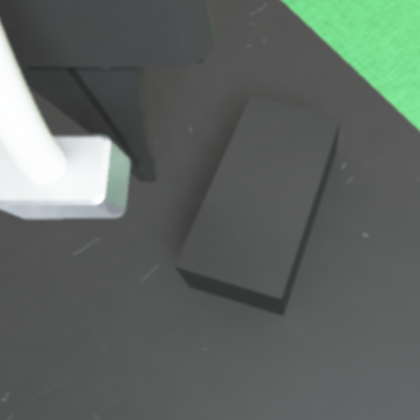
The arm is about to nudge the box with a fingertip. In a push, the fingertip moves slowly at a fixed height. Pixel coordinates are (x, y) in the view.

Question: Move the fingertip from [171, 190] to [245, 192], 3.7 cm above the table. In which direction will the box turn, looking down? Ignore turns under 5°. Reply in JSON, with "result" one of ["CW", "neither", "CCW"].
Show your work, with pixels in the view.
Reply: In the view, it goes mostly right.
The center of mass is at [266, 201]. Projected to the push's height, it's at [265, 193].
The push's line passes through the center of mass.
Pushing right, through the center of mass, slides it with almost no turn.
Answer: {"result": "neither"}
